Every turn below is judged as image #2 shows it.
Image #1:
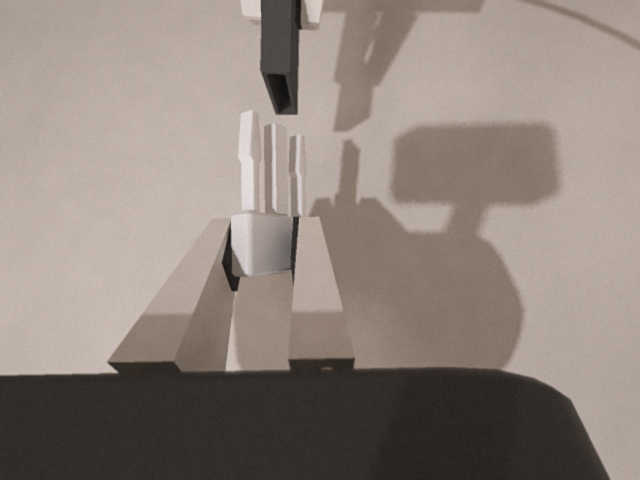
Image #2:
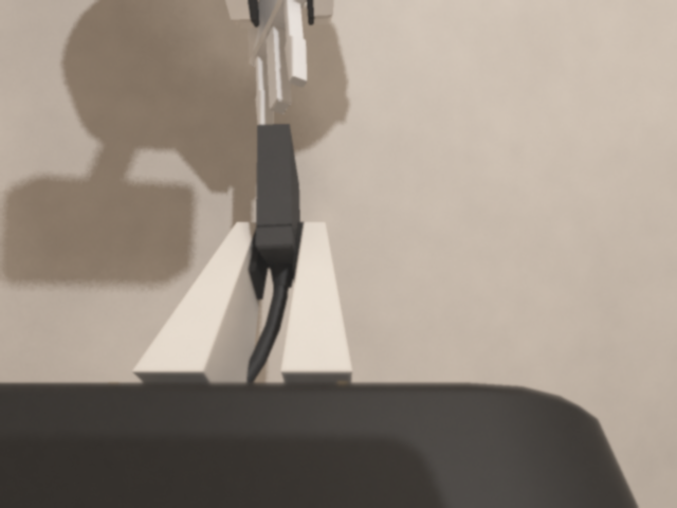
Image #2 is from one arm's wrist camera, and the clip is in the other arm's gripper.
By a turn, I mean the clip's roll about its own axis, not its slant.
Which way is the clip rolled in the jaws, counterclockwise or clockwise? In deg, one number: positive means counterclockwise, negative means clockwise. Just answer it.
-31
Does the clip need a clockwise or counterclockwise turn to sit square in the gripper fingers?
counterclockwise
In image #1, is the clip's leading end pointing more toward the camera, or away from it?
away
